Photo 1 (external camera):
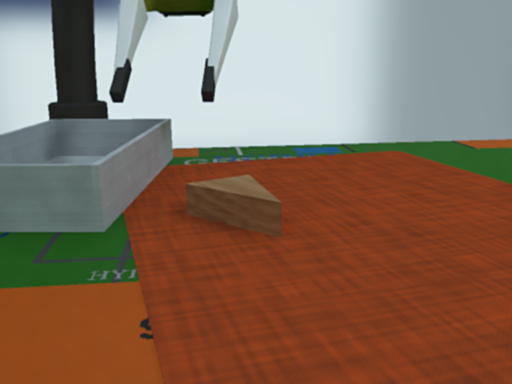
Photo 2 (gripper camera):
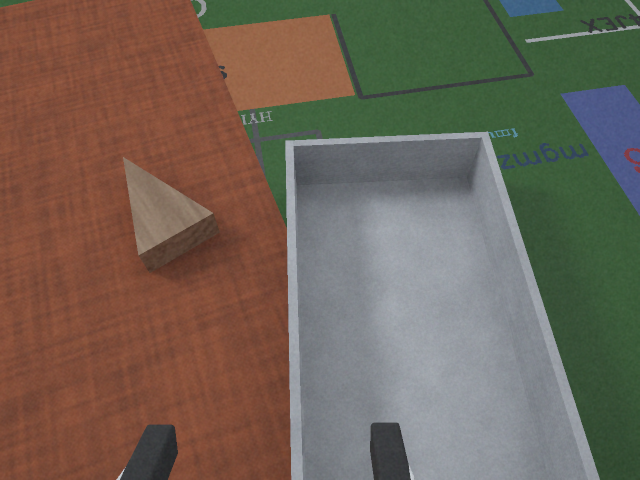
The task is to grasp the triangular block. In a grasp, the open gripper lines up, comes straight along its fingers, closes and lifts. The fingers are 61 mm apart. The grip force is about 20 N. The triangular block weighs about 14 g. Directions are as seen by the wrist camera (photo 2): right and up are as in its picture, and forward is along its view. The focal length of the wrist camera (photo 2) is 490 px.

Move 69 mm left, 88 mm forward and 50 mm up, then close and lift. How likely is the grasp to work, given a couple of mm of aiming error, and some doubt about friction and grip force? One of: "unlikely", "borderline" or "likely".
borderline

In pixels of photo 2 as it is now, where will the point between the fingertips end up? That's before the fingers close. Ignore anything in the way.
(151, 266)

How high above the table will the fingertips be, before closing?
11 mm

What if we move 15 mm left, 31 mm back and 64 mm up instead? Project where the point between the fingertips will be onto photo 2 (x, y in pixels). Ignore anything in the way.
(202, 233)

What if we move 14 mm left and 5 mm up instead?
(230, 421)

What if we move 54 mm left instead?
(102, 438)

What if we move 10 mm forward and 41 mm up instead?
(276, 305)

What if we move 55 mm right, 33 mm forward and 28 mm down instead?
(425, 477)

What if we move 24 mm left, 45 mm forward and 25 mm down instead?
(224, 455)
